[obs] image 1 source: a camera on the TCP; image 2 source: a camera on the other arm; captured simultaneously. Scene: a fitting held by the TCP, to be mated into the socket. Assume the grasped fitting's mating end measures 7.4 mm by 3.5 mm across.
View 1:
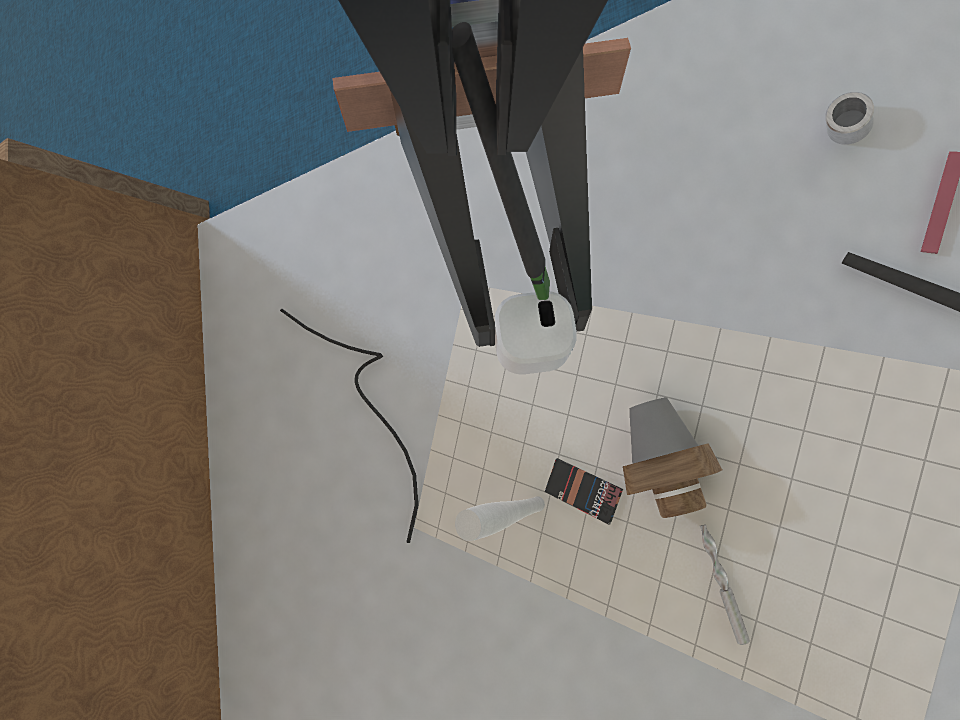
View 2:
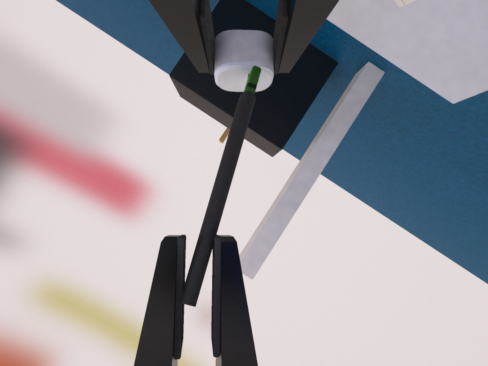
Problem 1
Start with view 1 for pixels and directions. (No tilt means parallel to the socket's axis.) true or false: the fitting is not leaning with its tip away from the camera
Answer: true

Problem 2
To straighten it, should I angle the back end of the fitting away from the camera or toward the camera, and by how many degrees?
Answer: Toward the camera, 10 degrees

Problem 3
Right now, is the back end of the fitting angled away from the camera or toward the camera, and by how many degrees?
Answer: Away from the camera, 10 degrees

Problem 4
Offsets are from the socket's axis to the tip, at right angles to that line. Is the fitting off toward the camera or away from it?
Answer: away

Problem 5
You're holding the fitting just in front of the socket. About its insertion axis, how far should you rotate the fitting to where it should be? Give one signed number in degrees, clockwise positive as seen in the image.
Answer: -12°

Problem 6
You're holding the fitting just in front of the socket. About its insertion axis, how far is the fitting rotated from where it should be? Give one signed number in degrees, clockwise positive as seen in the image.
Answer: +12°

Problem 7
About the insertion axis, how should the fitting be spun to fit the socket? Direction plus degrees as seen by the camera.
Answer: CCW 12°

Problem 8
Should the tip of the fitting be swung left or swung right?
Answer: It should be swung left.

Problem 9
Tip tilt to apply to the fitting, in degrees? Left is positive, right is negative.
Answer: +19°

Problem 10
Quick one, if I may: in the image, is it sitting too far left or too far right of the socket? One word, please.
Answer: left

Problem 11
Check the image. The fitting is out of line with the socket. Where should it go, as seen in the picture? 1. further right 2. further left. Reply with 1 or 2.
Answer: 1

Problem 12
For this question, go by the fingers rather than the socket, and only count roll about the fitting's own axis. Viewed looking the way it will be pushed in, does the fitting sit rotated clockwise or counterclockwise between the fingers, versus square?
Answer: clockwise

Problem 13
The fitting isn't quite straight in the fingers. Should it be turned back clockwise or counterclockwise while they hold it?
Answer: It should be turned back counterclockwise, 8 degrees.
